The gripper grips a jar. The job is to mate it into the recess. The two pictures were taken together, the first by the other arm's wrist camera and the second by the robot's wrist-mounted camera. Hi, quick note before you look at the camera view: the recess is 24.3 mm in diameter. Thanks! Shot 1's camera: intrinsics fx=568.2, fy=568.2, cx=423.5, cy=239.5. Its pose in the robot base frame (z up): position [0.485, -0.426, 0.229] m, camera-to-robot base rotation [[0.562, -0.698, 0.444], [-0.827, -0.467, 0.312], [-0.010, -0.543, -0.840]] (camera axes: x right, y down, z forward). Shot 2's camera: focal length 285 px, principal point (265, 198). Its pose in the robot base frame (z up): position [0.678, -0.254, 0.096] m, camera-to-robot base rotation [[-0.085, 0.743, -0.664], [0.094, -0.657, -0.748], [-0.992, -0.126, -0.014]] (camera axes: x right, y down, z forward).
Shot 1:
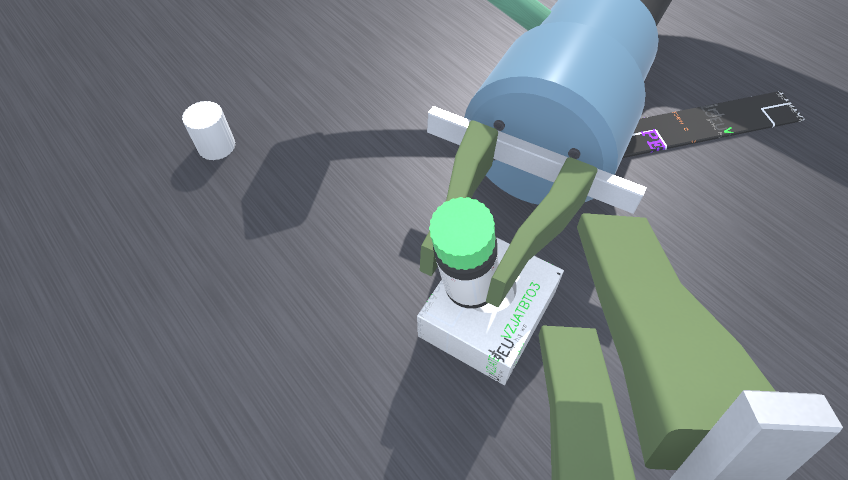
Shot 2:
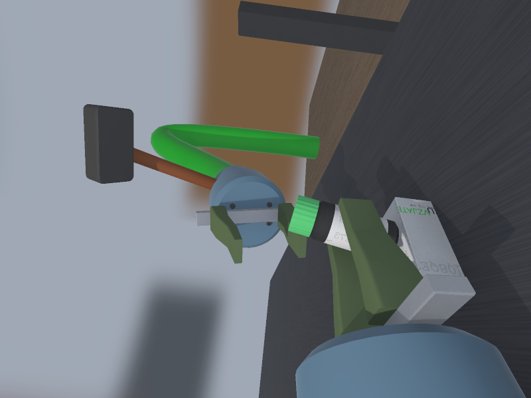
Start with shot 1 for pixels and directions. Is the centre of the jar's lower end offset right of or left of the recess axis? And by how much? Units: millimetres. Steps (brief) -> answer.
Leading end at (471, 284), recess at (487, 286)
Gap along the axis ≈ 2.1 mm
Pushed straight in, it lands at (471, 286)
Its miss has a component of 15.4 px left
Scale that way ≈ 2.44 px/mm
Offset = 15.4 / 2.44 = 6.3 mm
So: left, 6.3 mm
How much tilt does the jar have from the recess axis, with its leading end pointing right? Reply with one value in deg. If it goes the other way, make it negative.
6
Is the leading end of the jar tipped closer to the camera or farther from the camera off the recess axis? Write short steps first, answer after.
If it were straight, the jar would be seen about 29° from end-on
It's seen about 20° from end-on
Its back end leans 29 - 20 = 9° closer to the camera, so its leading end points farther from the camera
So: farther
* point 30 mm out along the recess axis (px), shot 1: (494, 247)
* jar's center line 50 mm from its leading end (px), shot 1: (462, 232)
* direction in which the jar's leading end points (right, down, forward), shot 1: [0.14, 0.41, 0.90]
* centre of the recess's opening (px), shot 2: (392, 253)
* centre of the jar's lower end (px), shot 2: (391, 241)
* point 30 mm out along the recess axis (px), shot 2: (338, 246)
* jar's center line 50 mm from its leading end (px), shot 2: (302, 215)
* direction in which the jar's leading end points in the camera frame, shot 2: [0.95, 0.28, -0.10]
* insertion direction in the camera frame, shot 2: [0.99, 0.13, 0.01]
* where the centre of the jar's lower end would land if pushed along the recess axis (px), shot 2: (395, 242)
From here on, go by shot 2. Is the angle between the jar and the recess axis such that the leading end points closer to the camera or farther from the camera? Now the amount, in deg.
closer, 5°
